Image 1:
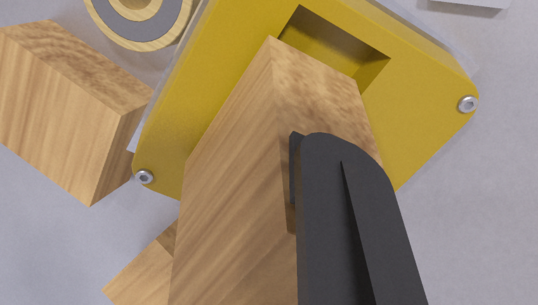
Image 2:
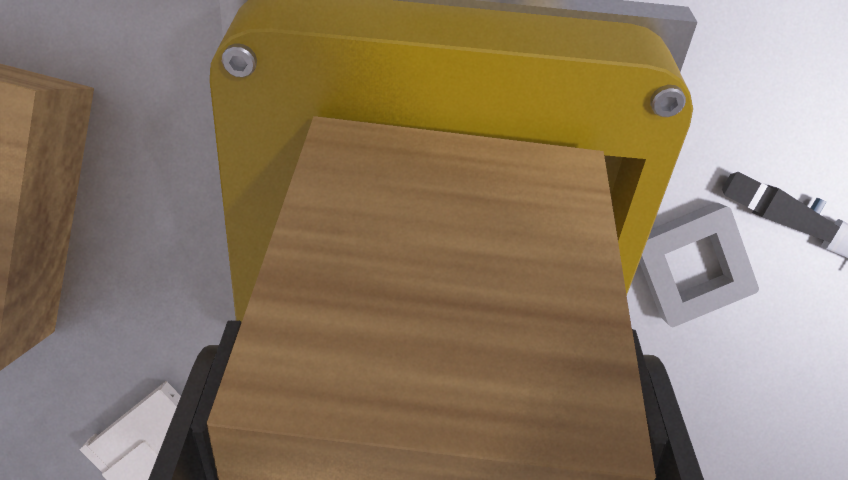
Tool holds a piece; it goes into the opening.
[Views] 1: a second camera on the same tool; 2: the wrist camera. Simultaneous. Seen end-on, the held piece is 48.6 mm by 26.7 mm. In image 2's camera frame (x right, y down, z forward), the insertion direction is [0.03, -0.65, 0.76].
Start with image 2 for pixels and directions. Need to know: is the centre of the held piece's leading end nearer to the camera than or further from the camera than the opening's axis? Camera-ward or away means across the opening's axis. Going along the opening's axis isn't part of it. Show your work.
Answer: Image 2: leading end at [449, 194], opening at [488, 211]
Image 1: leading end at [264, 123], opening at [292, 106]
Let g be the gap along the axis, d the offset away from image 2's camera, and s the offset to the right in image 2
s ≈ -7.0 mm
In image 2 it looks -3.5 mm out along the axis: 0.62 g + 0.79 d + 0.03 s = -3.5
In image 1 it looks -8.4 mm across the axis (right is positive): 0.86 d + 0.5 s = -8.4
Solving: g = 2.0 mm, d = -5.7 mm
=> Nearer
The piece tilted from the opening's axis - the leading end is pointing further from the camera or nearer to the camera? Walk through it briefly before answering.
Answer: Leading end at [449, 194]
50 mm back along its center line: [427, 437]
If it were straight, that would be at [448, 429]
The difference has a component of 8.9 px further from the camera
At about 4.64 px/mm, that's 8.9 / 4.64 = 1.9 mm
Its rear end leans asin(1.9 / 50) = 2° that way, so its leading end points nearer to the camera
=> Nearer
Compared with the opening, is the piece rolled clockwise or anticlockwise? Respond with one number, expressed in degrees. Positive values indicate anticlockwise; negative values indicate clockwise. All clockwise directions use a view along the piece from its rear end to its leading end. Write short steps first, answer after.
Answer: Across its leading end, its midline runs from [314, 178] to [584, 211]
Matched to the opening, that would run from [314, 178] to [584, 210]
So it's rolled about 0°
=> 0
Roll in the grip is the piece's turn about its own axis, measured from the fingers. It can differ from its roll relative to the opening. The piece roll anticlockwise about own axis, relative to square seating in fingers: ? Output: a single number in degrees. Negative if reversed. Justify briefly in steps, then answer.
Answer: Across its leading end, its midline runs from [314, 178] to [584, 211]
Square in the fingers, that would run from [315, 187] to [586, 202]
So it's rolled about 5° clockwise
=> -5
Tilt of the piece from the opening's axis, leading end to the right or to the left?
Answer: Right
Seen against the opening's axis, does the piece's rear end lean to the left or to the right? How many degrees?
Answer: Left, 3°
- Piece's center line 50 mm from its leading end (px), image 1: [274, 277]
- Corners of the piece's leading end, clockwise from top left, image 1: [268, 34], [355, 79], [261, 191], [185, 162]
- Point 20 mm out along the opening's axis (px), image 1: [298, 150]
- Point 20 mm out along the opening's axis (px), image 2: [493, 286]
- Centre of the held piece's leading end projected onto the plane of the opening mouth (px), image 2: [449, 188]
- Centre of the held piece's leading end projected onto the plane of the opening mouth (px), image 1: [264, 119]
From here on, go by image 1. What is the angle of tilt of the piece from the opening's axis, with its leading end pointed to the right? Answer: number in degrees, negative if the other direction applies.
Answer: 0
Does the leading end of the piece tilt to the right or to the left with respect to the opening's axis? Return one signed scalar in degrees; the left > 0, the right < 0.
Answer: 0
